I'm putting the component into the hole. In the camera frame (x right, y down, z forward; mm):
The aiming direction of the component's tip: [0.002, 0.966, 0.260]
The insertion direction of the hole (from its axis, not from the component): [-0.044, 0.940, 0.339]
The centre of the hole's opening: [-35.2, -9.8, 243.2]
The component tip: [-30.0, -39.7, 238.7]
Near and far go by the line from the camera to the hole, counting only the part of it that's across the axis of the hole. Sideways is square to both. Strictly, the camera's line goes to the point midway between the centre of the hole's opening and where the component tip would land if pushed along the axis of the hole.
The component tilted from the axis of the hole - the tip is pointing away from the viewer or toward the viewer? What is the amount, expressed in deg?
5° toward

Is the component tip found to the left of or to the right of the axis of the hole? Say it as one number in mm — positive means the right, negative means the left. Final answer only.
+4.6

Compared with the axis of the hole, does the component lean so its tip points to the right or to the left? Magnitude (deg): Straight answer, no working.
2° right

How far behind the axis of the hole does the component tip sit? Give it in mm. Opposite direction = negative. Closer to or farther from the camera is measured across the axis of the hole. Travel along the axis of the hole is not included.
+5.4
